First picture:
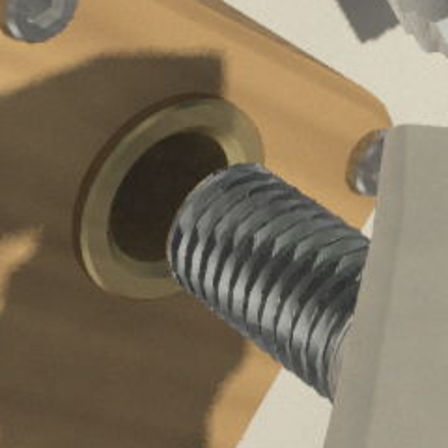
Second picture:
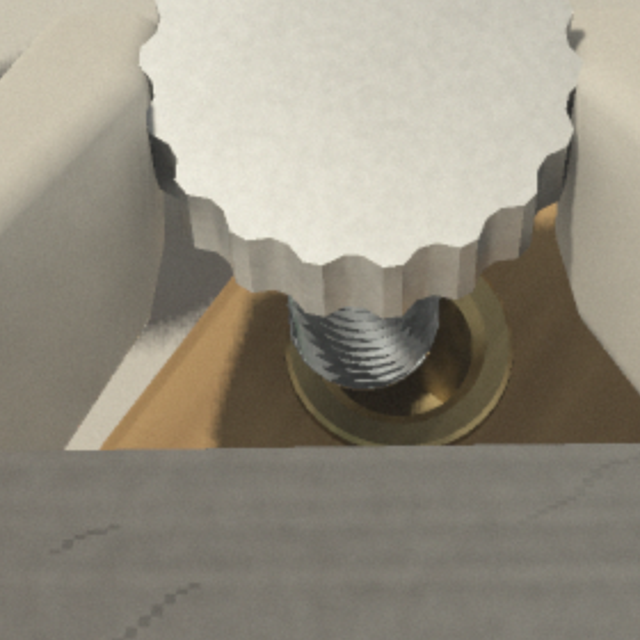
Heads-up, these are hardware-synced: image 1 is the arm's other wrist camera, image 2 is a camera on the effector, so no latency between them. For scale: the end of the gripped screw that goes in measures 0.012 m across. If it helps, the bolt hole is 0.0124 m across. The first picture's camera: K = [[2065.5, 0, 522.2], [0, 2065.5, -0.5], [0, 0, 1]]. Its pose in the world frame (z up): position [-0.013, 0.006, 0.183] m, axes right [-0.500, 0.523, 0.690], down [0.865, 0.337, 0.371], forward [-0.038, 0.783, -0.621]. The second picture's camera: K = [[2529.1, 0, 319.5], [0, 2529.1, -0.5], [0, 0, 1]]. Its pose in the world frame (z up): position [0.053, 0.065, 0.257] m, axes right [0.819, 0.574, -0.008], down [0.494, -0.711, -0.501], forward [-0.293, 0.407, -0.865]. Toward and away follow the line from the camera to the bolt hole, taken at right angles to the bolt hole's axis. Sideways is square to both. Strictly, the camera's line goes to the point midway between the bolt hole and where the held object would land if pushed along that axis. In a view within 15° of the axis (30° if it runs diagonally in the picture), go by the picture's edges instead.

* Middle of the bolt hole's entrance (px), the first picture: (178, 203)
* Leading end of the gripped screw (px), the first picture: (223, 226)
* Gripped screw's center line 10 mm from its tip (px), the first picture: (298, 281)
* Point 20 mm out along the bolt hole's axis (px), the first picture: (326, 311)
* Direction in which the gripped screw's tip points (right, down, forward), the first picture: [-0.68, -0.36, 0.63]
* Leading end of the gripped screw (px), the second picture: (363, 323)
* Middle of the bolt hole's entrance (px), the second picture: (399, 341)
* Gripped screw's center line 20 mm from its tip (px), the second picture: (362, 219)
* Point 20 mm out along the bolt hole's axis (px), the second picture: (404, 240)
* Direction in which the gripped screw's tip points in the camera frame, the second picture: [0.02, 0.49, 0.87]
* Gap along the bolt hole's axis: 9 mm
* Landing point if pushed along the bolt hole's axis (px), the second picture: (362, 366)
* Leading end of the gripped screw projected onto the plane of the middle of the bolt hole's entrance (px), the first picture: (158, 179)
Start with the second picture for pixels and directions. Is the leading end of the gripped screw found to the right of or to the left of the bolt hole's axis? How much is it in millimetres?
3 mm left
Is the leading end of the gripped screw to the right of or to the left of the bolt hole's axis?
Left
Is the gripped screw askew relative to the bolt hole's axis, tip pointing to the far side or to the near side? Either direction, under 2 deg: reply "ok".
ok
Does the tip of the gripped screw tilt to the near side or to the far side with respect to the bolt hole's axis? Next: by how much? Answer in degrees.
1 deg to the far side
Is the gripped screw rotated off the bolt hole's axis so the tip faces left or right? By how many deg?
1 deg right
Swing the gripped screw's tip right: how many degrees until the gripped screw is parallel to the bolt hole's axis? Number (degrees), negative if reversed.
-1
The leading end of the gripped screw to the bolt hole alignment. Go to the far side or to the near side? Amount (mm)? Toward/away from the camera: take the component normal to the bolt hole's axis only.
2 mm to the far side
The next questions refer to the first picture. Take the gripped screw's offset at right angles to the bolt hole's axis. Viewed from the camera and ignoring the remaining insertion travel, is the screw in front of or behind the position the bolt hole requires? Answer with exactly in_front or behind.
in_front
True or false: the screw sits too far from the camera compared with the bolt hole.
False
